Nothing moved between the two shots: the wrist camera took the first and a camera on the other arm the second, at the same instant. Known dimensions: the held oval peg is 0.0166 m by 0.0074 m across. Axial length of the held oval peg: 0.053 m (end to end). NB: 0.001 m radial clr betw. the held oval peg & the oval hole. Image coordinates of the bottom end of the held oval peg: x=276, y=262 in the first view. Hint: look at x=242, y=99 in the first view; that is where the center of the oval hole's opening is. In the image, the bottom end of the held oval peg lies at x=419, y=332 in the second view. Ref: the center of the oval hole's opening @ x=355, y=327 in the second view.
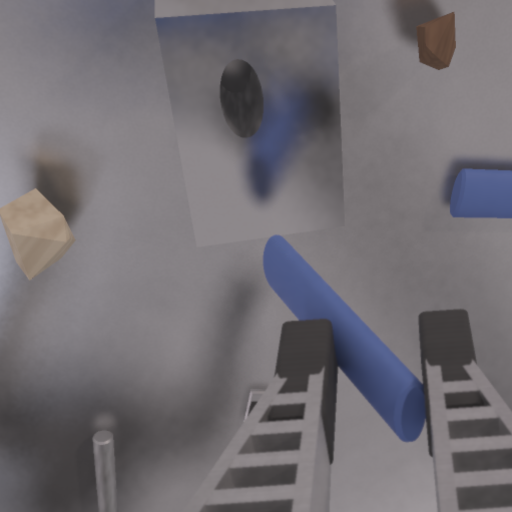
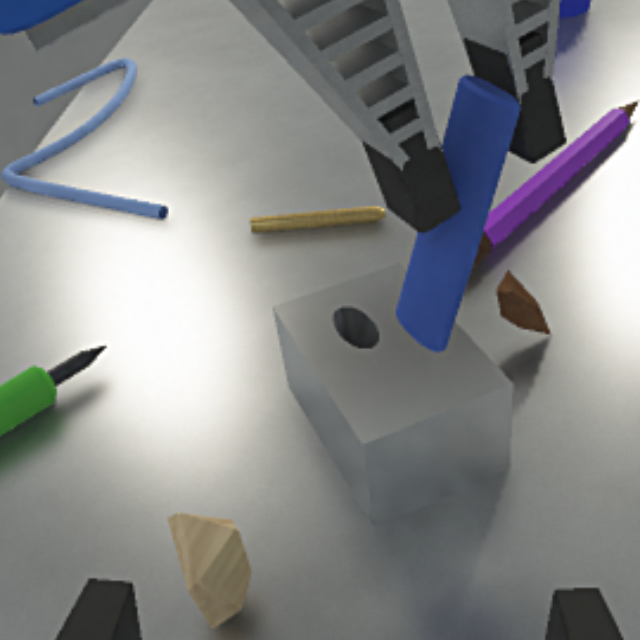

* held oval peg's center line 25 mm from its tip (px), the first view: x=333, y=325
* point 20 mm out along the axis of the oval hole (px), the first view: x=251, y=139
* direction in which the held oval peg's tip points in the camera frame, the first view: [-0.57, -0.49, 0.66]
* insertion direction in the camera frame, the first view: [-0.27, -0.55, 0.79]
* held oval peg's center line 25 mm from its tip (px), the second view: x=451, y=224
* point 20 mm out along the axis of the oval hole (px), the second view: x=347, y=259
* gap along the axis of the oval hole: 19.1 mm
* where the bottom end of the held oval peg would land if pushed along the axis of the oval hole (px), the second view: x=424, y=399
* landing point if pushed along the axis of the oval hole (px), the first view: x=266, y=218
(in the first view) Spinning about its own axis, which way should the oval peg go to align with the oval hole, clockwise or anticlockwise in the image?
It should go clockwise.
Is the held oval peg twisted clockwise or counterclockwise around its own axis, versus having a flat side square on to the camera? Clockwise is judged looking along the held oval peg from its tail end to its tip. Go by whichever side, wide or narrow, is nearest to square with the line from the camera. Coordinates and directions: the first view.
clockwise
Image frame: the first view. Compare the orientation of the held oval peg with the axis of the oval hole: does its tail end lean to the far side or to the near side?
far side
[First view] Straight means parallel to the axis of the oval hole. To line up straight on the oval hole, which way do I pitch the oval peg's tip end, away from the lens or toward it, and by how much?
Away from the lens, 4°
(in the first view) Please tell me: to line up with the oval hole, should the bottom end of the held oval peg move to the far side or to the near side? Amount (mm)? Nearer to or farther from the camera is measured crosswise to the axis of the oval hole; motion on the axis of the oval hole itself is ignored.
near side, 31.6 mm
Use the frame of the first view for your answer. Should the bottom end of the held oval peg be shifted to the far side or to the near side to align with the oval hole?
near side
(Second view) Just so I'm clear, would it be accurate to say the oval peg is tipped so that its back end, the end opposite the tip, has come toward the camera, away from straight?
No
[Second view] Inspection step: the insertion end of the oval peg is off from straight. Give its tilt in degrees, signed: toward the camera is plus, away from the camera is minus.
6°
